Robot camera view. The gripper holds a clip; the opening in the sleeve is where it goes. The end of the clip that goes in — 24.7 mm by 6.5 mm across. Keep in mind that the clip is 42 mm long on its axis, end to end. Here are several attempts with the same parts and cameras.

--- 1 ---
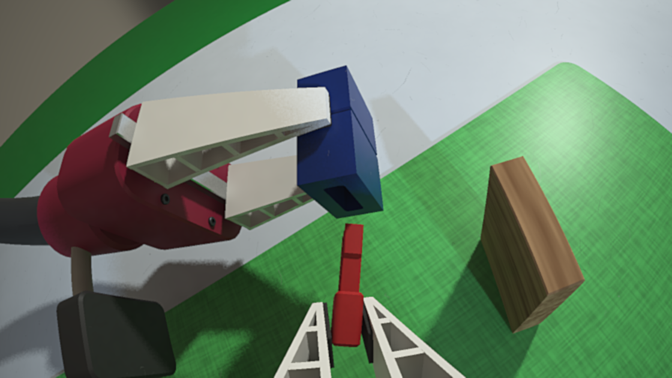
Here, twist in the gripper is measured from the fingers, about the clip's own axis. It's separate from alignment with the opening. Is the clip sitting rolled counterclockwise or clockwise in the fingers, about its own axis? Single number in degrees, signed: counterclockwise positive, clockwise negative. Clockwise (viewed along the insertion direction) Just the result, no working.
0.3

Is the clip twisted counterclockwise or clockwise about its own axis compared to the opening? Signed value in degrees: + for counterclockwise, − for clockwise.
-21.8
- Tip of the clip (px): [352, 231]
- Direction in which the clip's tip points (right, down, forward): [0.08, -0.93, 0.36]

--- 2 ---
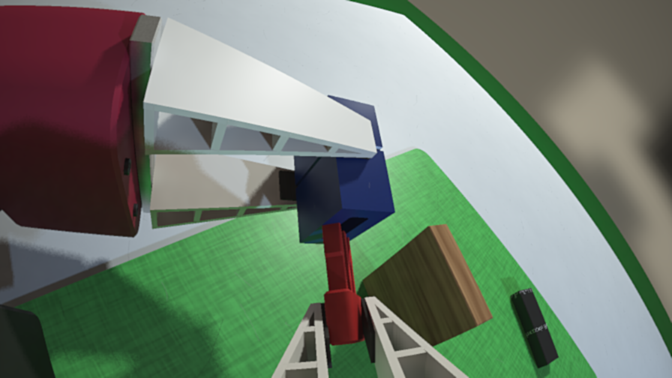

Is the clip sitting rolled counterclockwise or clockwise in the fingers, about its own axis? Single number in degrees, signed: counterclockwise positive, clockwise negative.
13.0

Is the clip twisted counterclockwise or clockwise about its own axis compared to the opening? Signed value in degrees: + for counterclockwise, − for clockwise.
37.3
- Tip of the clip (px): [336, 232]
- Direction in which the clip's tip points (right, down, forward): [-0.11, -0.90, 0.41]

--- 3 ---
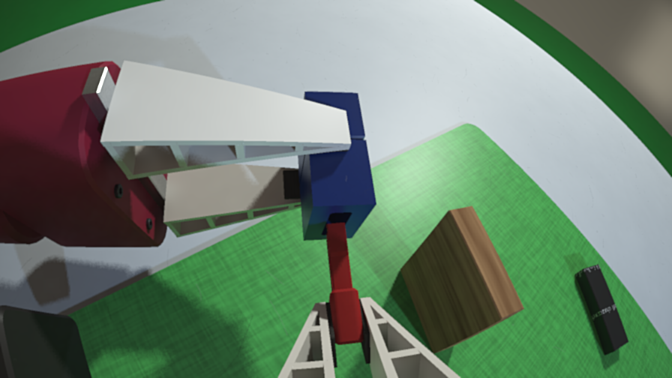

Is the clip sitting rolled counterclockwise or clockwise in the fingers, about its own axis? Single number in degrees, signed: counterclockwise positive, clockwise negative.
0.0

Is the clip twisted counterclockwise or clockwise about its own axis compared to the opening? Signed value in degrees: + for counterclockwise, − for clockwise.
7.7
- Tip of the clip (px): [334, 232]
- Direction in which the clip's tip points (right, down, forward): [-0.11, -0.90, 0.41]

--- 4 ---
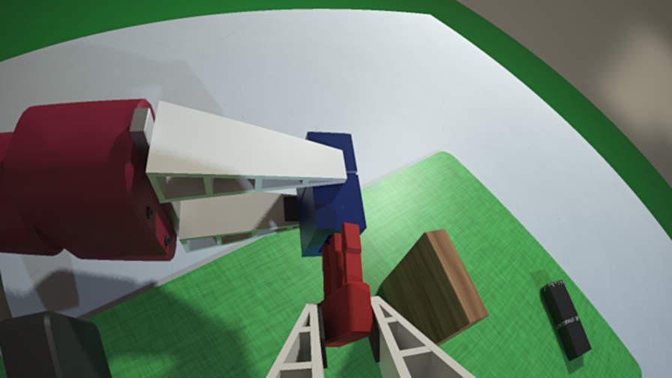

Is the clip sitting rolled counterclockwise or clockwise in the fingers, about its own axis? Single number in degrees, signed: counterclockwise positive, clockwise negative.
-22.3

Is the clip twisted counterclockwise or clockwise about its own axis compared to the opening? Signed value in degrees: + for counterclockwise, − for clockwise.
-9.8
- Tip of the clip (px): [339, 236]
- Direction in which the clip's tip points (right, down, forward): [-0.04, -0.82, 0.57]
